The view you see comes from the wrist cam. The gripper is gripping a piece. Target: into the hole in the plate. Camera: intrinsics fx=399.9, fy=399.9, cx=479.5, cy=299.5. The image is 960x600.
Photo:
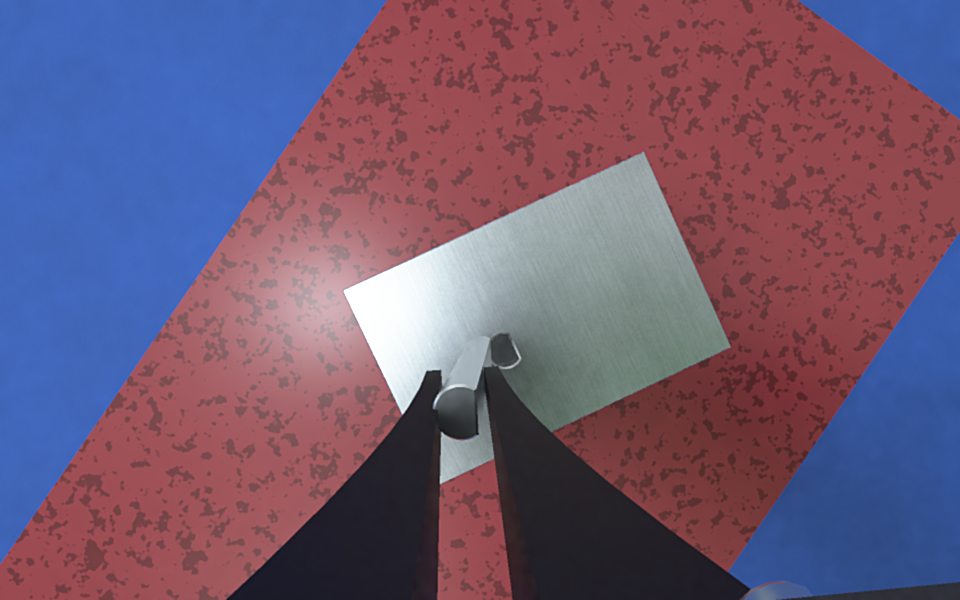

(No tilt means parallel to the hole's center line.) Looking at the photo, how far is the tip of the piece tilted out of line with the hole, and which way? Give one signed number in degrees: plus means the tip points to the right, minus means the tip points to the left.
6°

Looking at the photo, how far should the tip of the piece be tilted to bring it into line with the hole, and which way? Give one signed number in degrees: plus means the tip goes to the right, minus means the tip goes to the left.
-6°

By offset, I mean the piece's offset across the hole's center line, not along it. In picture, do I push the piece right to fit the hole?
Yes

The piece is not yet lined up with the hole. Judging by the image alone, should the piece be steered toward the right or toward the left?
Toward the right

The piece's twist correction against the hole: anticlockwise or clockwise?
The twist correction is anticlockwise.

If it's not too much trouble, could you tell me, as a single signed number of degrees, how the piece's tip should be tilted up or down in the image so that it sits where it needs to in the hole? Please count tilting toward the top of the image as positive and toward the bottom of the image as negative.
-3°
